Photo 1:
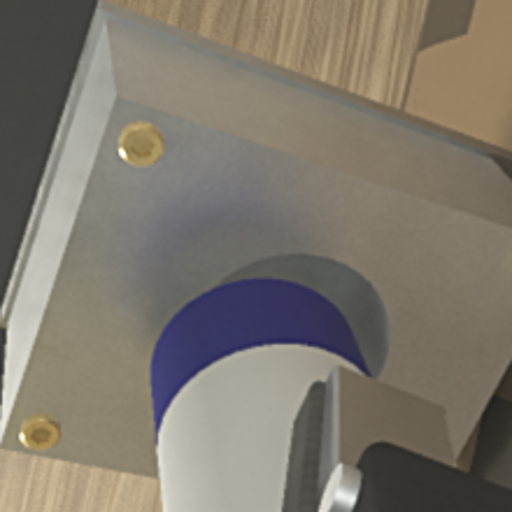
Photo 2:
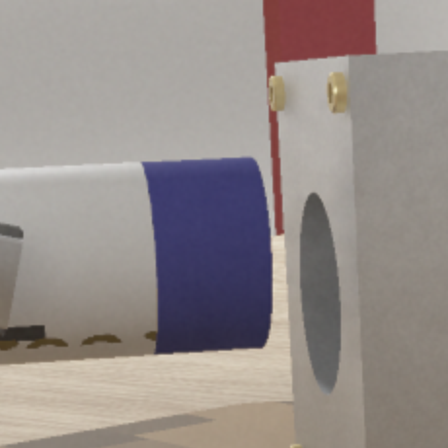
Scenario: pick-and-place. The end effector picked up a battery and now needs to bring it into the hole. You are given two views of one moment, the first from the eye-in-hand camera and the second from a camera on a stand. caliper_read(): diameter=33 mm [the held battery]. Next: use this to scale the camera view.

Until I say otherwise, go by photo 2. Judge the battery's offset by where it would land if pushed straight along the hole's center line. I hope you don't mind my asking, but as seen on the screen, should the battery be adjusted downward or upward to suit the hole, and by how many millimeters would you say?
Downward, 7.9 mm
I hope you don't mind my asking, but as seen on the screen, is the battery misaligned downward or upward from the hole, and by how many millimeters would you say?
Upward, 7.9 mm
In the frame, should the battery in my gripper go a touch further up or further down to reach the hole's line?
down
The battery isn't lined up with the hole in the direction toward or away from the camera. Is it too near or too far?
Too near
